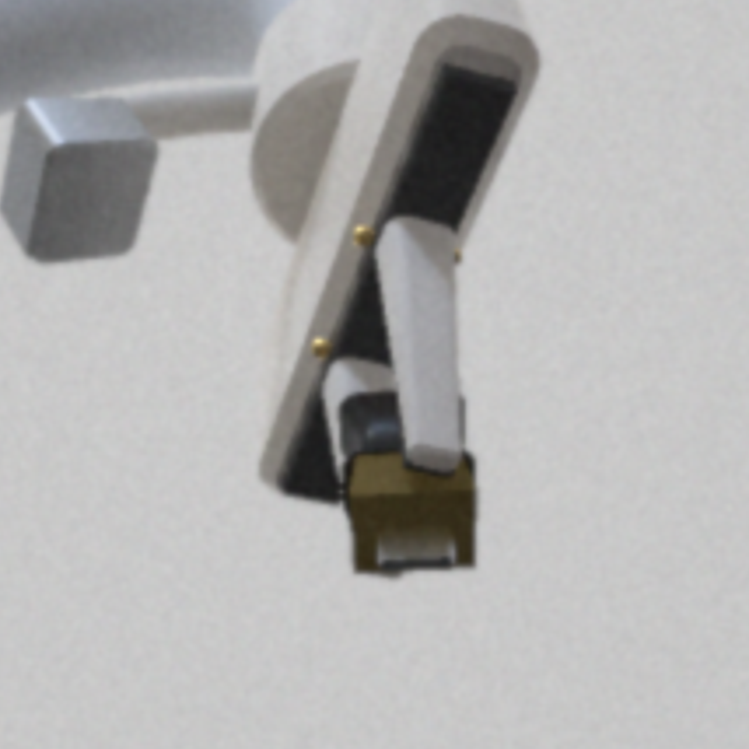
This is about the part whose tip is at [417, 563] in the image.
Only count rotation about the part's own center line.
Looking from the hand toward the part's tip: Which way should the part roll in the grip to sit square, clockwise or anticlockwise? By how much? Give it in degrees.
Anticlockwise, 20°
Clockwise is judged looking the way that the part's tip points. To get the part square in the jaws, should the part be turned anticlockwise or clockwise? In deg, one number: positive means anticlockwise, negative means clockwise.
20
